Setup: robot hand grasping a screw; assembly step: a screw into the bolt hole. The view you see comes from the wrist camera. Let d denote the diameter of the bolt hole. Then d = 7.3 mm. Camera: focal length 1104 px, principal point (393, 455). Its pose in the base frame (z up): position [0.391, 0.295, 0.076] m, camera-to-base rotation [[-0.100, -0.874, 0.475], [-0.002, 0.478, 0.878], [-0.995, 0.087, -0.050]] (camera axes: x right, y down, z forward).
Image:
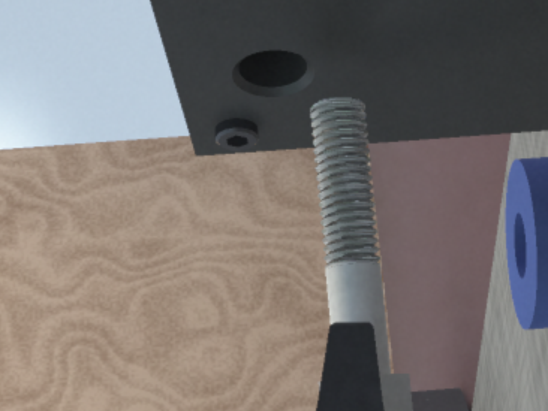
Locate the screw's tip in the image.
(337, 106)

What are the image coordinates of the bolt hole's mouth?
(273, 74)

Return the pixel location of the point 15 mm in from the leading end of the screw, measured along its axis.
(350, 246)

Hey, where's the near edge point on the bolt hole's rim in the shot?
(270, 54)

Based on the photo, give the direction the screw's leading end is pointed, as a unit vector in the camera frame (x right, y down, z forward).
[-0.10, -0.99, 0.04]

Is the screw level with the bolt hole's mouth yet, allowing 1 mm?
No

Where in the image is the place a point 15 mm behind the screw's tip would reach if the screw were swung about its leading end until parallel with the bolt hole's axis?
(349, 237)

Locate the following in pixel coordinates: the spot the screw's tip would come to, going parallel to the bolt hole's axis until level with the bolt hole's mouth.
(333, 67)

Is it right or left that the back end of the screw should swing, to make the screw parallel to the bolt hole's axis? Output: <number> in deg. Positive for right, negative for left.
-0.4

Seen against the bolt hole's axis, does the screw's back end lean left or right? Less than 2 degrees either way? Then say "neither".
neither

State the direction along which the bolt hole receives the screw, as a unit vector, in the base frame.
[0.96, -0.27, 0.00]

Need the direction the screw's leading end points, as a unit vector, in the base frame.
[0.90, -0.44, 0.01]

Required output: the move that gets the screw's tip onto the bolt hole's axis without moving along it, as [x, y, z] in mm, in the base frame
[0.1, 0.5, 6.5]

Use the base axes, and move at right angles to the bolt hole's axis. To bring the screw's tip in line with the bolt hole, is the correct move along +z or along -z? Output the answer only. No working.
+z

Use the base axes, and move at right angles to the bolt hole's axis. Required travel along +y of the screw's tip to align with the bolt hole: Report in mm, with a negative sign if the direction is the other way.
0.5

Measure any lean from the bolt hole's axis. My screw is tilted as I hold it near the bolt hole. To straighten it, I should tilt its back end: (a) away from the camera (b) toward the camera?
b
